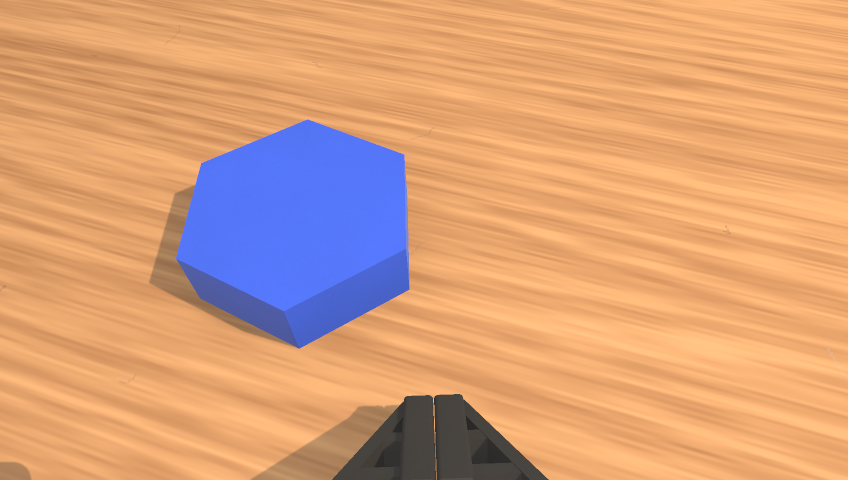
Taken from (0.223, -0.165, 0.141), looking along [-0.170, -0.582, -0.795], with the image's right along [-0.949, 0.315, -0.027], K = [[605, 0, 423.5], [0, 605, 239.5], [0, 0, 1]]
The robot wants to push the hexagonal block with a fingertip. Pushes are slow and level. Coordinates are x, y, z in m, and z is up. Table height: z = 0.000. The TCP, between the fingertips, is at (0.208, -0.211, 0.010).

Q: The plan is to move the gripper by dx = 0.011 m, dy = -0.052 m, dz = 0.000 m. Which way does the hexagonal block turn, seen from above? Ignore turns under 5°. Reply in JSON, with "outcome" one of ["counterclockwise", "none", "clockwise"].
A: {"outcome": "none"}
